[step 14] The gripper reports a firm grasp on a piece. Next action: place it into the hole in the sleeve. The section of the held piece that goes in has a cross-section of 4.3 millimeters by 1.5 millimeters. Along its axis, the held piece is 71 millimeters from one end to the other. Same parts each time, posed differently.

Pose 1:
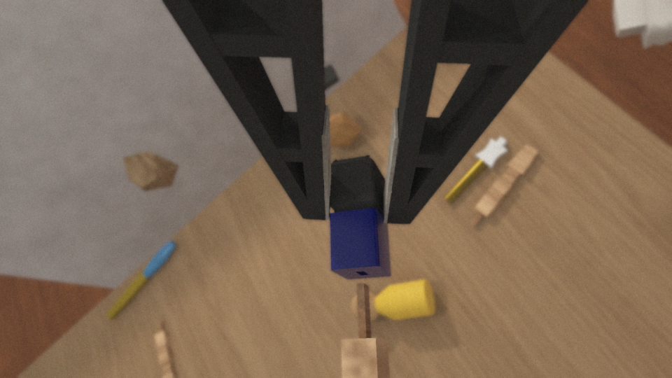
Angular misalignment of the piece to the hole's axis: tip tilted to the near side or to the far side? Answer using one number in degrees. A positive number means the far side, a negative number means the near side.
0
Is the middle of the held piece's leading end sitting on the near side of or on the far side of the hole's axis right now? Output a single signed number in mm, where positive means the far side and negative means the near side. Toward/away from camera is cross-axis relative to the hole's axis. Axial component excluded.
0.0
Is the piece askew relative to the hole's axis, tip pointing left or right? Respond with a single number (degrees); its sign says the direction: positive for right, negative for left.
0
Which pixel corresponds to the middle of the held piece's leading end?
(362, 284)
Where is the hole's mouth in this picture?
(362, 273)
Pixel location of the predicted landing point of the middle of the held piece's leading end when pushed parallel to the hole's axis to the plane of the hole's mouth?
(362, 273)

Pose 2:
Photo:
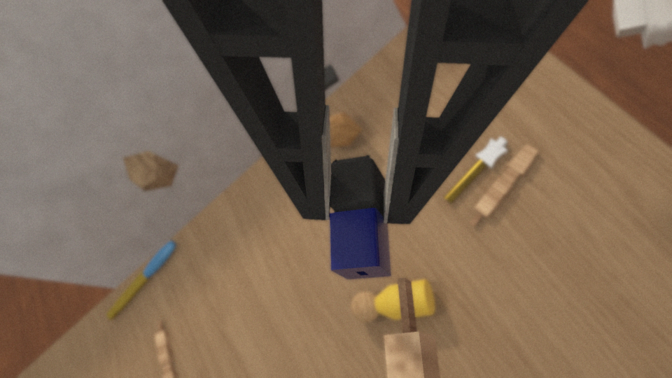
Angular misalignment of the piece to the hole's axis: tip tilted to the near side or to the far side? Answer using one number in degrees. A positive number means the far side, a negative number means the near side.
3
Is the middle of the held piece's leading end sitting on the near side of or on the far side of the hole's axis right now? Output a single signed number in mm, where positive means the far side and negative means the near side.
-1.7
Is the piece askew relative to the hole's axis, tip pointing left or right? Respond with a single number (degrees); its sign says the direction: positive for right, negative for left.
-2
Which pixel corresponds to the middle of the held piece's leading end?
(404, 279)
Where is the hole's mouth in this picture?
(362, 273)
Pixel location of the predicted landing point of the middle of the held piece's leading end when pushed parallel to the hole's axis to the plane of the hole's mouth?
(403, 270)

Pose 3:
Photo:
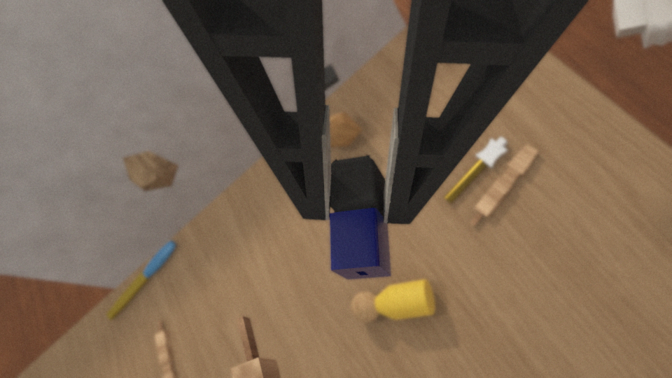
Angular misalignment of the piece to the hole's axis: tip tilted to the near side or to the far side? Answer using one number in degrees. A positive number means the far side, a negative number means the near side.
8
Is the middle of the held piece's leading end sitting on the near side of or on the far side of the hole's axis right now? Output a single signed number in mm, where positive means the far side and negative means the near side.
19.6
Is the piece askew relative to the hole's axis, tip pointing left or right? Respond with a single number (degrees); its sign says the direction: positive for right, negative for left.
-16
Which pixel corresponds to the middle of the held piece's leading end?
(243, 317)
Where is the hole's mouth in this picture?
(362, 273)
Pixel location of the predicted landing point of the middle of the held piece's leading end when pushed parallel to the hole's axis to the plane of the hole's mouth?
(244, 289)

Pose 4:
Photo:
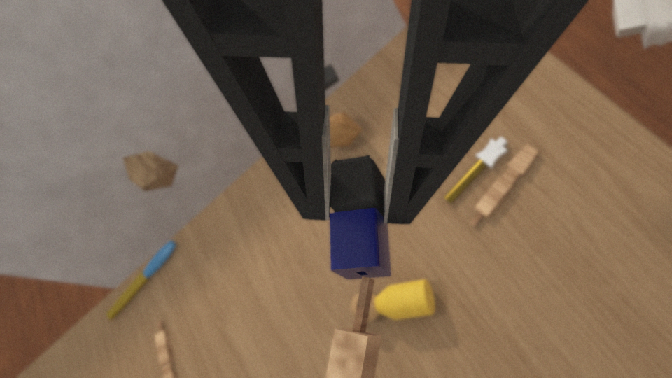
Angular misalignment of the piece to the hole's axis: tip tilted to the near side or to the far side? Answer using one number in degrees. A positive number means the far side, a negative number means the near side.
-8
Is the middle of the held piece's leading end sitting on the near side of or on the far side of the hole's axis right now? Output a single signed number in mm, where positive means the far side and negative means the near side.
-0.8
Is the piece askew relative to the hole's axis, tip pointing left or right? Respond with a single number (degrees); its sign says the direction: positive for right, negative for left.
13
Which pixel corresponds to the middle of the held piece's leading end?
(368, 277)
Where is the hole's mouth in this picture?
(362, 273)
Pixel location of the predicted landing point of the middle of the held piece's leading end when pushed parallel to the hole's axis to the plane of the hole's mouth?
(368, 272)

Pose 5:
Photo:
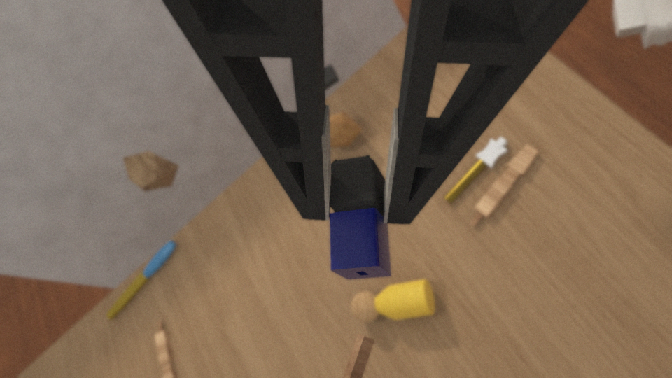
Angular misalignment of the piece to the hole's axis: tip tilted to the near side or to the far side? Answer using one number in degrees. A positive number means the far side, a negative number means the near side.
-2
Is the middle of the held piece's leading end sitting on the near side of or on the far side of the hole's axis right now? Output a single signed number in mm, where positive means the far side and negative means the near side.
1.2
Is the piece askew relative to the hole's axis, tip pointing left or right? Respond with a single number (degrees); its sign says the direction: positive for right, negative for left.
22
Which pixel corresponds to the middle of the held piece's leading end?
(366, 336)
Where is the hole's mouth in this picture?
(362, 273)
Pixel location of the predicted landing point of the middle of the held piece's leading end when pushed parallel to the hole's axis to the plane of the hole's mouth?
(363, 274)

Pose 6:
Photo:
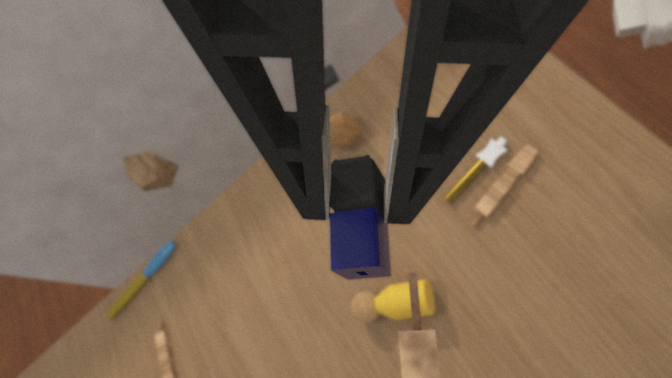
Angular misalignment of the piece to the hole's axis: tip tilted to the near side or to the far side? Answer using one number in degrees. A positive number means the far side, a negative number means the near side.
-3
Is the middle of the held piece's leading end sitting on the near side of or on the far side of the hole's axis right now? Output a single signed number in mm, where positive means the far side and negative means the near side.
-1.9
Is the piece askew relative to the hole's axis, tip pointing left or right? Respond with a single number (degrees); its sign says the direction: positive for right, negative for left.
-1
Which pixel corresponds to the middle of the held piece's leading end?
(412, 274)
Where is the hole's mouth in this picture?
(362, 273)
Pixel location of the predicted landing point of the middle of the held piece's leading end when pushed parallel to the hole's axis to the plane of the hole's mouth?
(412, 269)

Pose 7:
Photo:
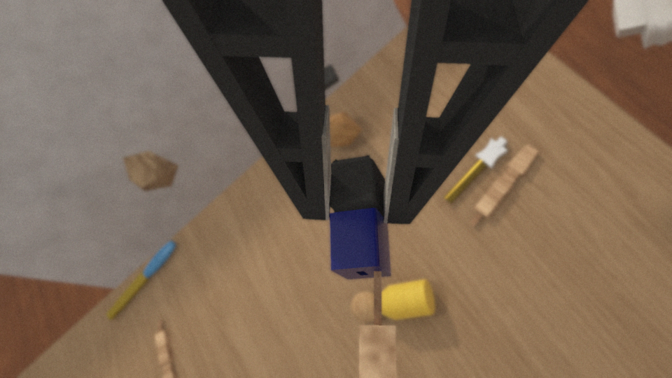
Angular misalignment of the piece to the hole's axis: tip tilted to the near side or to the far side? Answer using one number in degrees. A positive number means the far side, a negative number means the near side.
1
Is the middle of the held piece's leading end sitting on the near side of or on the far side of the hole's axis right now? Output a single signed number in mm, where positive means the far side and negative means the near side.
-0.6
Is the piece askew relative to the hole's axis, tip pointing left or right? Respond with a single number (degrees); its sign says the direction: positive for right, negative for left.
3
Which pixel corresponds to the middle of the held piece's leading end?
(377, 273)
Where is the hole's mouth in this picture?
(362, 273)
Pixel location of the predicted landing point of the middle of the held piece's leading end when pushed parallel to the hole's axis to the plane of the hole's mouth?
(377, 272)

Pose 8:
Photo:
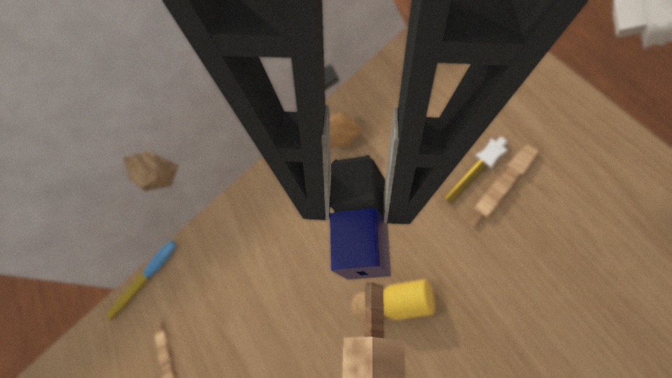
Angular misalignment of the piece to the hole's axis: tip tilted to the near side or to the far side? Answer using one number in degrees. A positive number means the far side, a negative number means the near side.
2
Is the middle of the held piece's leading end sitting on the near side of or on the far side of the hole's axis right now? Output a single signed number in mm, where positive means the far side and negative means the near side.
-1.0
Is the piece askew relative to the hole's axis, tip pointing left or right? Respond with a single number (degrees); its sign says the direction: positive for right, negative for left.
3
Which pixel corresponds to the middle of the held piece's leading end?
(374, 283)
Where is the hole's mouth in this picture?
(362, 273)
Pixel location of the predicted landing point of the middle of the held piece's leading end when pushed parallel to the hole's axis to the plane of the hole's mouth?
(373, 272)
